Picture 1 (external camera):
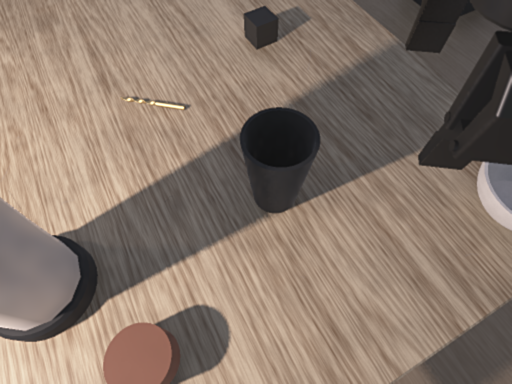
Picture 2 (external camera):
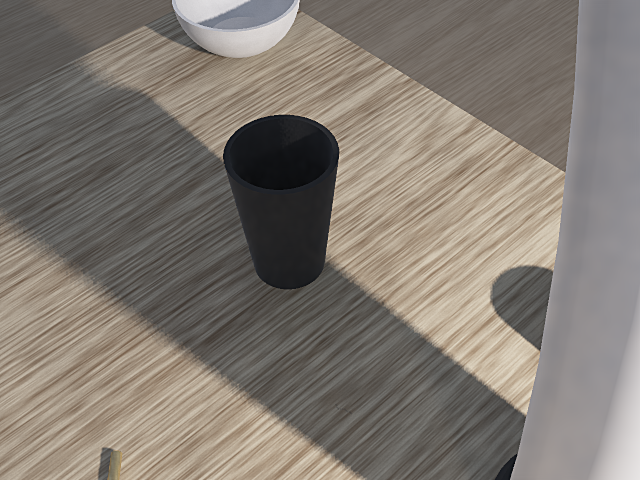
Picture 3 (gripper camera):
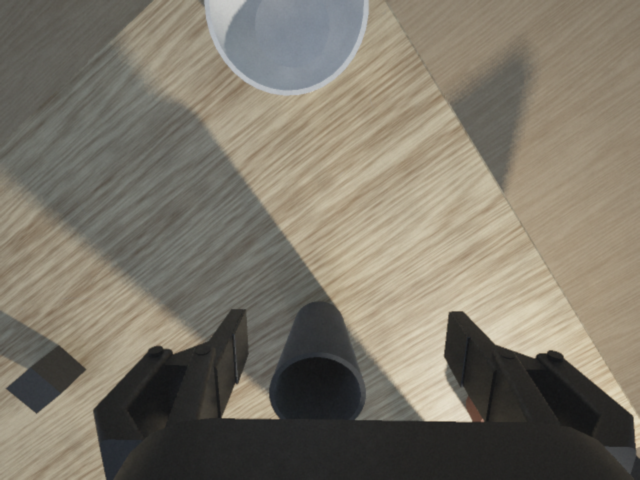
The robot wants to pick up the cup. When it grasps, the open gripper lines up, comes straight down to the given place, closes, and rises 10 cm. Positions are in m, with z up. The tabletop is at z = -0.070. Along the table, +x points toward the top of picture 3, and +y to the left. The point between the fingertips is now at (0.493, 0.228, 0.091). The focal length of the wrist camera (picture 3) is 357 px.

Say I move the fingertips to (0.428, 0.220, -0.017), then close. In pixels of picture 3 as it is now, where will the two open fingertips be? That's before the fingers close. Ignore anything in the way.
(292, 334) and (401, 335)

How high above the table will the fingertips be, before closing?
0.053 m

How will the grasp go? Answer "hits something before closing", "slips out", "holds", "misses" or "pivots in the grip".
hits something before closing
